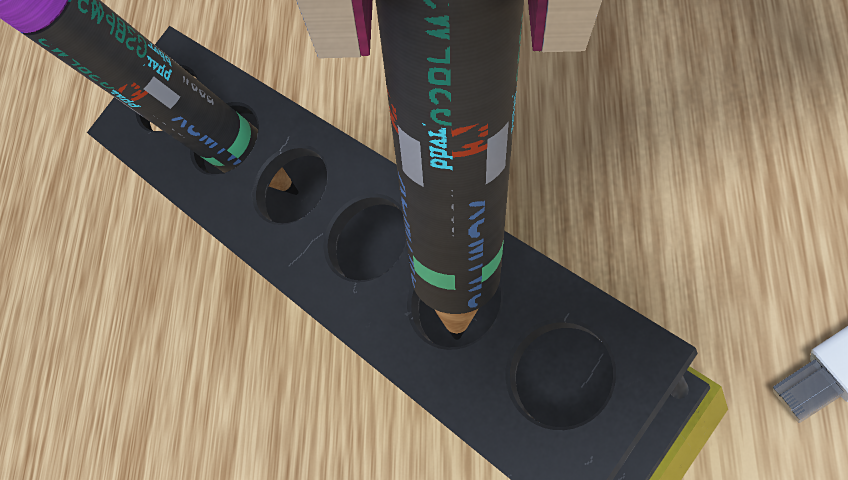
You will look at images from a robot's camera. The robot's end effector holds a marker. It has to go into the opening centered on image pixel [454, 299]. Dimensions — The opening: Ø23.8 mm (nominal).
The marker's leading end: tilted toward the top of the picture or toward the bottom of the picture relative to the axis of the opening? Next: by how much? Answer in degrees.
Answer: Down, 9°
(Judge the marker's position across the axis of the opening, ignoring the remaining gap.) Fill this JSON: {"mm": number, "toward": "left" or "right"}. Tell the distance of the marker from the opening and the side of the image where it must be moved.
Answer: {"mm": 3.8, "toward": "left"}
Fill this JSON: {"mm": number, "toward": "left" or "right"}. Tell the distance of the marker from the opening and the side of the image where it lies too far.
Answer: {"mm": 3.8, "toward": "right"}
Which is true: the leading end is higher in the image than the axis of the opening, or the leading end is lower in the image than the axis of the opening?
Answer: Lower
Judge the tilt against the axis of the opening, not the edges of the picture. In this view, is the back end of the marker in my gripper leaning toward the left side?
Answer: No
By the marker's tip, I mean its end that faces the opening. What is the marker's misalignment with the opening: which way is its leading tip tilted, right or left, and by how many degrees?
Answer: Left, 20 degrees
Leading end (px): [456, 336]
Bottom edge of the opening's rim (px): [454, 346]
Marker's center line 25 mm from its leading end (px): [455, 287]
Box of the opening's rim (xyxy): [409, 254, 500, 346]
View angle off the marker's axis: 23°
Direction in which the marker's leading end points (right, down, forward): [0.04, 0.52, 0.86]
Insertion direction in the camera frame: [0.37, 0.36, 0.86]
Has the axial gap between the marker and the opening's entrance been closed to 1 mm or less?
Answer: No
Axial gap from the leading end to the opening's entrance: 8.6 mm
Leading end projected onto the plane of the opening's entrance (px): [469, 344]
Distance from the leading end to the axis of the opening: 12.4 mm
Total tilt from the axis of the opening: 21°
